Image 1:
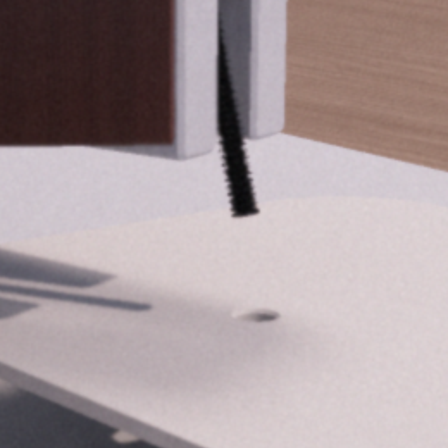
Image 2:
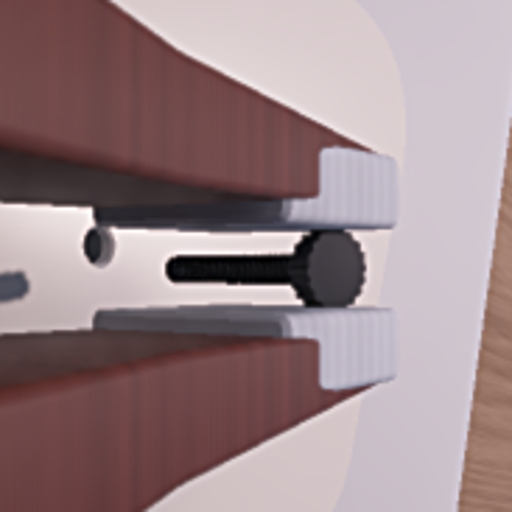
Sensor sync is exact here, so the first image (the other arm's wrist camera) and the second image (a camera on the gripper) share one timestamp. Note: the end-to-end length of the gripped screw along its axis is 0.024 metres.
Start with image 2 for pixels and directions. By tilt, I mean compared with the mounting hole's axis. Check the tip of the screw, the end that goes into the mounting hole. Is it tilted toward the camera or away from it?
Away from it
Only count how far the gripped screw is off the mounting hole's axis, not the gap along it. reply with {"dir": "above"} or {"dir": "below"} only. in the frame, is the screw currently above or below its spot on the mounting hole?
{"dir": "below"}
